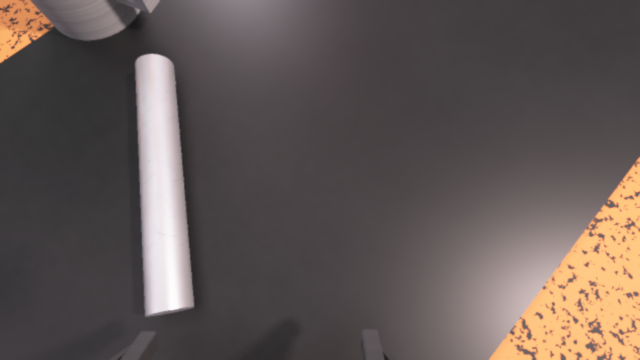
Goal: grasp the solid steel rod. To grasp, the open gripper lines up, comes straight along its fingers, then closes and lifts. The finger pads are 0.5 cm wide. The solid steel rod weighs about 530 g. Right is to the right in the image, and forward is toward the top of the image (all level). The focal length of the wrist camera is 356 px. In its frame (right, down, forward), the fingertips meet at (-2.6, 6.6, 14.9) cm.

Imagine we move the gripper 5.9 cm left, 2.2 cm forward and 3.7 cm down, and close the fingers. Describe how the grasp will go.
It swings in the fingers, since they grip too far from its center of mass.
